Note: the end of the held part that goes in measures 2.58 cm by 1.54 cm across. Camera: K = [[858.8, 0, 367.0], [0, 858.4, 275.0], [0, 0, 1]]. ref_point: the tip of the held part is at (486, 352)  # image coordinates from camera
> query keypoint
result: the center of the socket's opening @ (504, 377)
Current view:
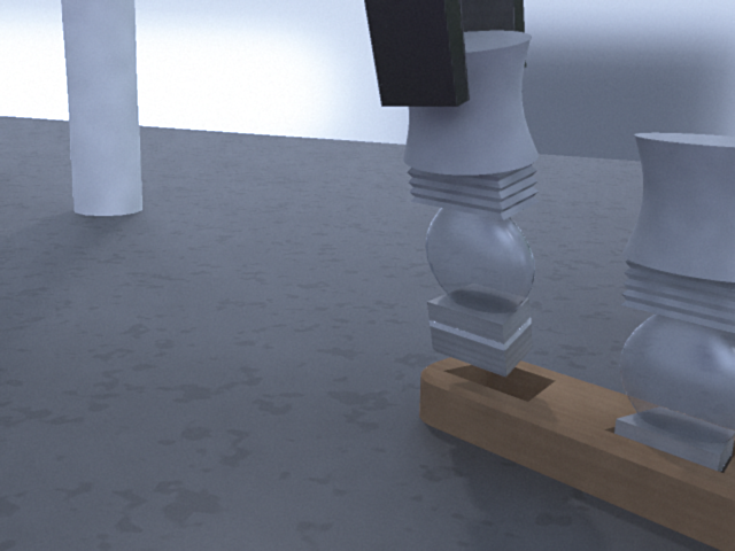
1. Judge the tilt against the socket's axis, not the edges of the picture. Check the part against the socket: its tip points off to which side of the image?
Right
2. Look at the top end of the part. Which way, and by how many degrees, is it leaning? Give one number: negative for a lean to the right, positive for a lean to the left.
+8°
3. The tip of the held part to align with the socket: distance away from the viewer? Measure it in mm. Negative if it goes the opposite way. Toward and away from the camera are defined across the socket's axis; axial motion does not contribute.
+6.1
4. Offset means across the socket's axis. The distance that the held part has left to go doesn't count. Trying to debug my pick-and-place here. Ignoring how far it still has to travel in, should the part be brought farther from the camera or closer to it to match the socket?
Farther
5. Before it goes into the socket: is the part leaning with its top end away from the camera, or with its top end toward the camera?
toward
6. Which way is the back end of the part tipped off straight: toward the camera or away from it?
The back end is tipped toward the camera.
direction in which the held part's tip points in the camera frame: [0.14, 0.91, 0.39]
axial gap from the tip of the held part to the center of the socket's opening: 9.2 mm
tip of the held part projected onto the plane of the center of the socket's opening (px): (484, 383)
